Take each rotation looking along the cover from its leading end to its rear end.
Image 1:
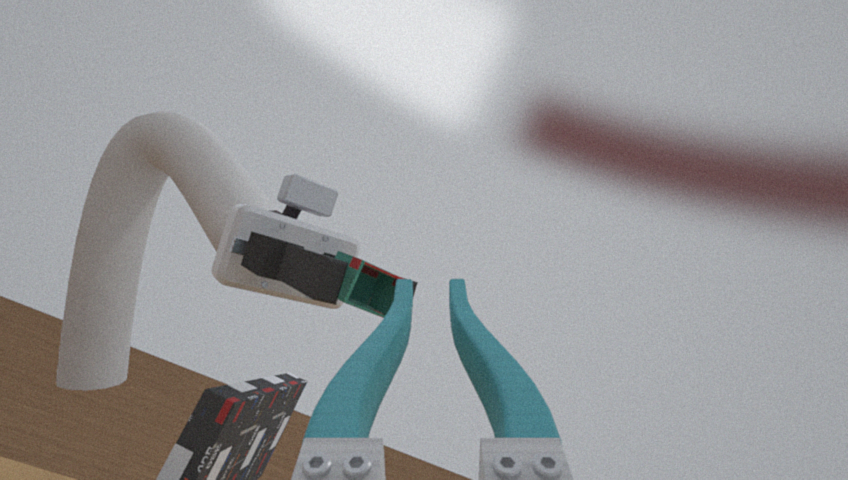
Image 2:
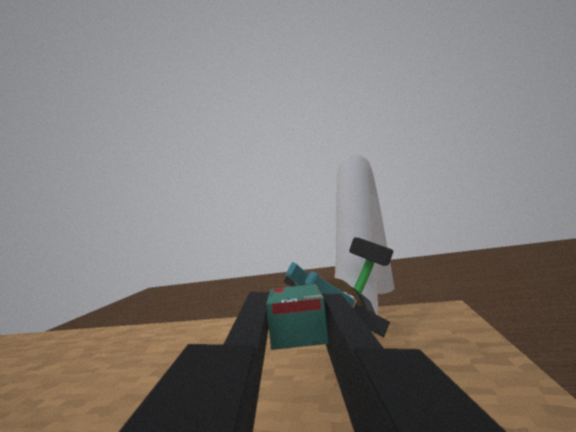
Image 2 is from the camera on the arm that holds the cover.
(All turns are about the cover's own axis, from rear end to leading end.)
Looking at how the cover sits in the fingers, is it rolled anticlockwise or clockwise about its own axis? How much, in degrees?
clockwise, 7 degrees
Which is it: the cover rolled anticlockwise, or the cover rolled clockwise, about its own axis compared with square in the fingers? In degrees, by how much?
clockwise, 7 degrees
